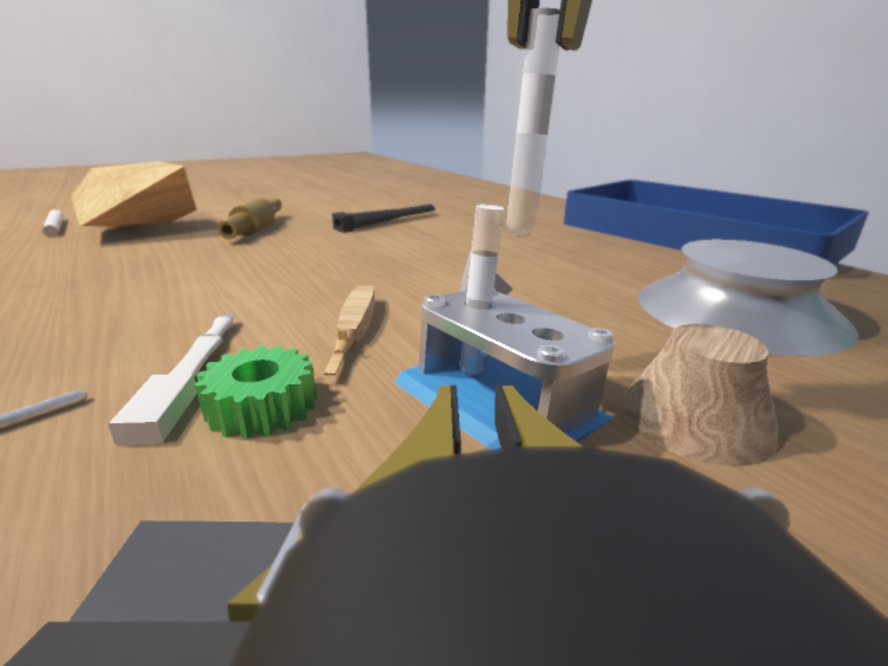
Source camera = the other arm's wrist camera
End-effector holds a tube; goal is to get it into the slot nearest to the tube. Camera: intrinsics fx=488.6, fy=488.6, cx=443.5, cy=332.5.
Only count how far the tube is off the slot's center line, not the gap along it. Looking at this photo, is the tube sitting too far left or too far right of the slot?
It's sitting too far left.
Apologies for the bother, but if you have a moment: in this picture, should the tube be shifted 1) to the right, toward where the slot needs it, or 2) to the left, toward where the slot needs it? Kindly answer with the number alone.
1
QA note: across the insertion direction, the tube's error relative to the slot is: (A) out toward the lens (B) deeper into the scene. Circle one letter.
B
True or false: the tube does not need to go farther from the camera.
True
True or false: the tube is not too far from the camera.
False
